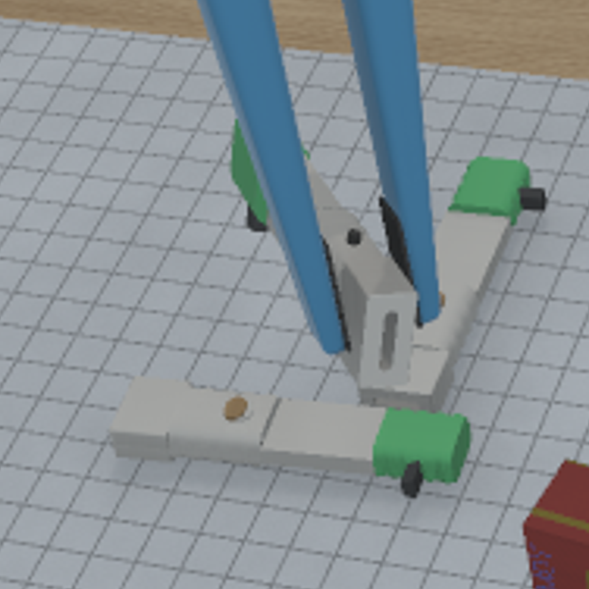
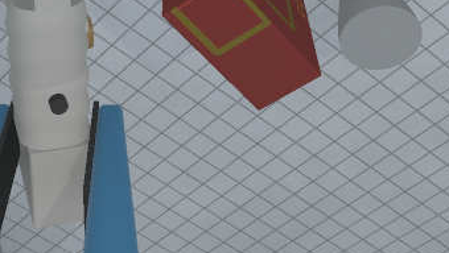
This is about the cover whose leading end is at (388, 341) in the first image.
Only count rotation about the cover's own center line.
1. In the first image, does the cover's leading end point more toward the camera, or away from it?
toward
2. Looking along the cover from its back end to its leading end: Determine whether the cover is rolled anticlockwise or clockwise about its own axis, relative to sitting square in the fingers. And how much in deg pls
anticlockwise, 17°
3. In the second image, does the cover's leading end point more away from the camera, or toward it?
away
